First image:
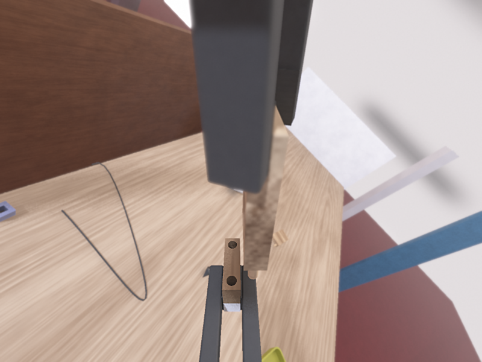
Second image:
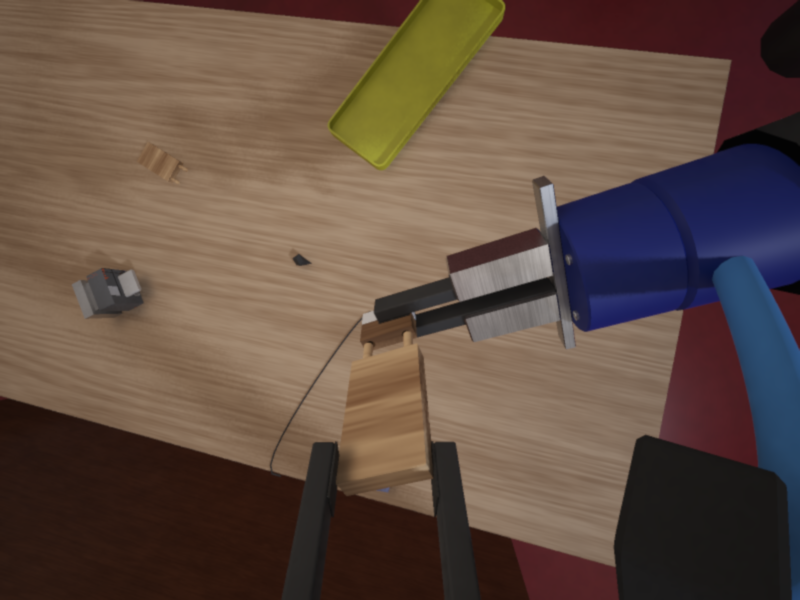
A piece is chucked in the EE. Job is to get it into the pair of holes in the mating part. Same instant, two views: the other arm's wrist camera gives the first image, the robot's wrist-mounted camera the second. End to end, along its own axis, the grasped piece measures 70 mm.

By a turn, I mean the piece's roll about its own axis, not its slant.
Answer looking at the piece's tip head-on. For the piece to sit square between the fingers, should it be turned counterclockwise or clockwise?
counterclockwise
